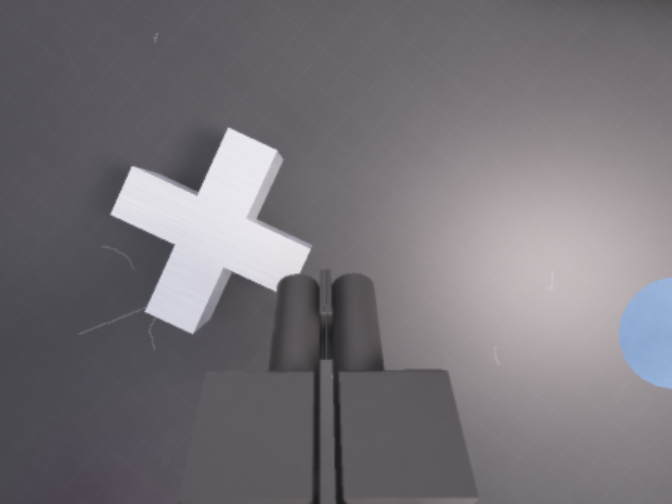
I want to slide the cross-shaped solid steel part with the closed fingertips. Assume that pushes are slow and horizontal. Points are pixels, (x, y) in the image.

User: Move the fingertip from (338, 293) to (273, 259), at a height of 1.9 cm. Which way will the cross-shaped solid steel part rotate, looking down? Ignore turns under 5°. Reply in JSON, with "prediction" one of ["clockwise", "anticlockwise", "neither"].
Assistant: {"prediction": "neither"}
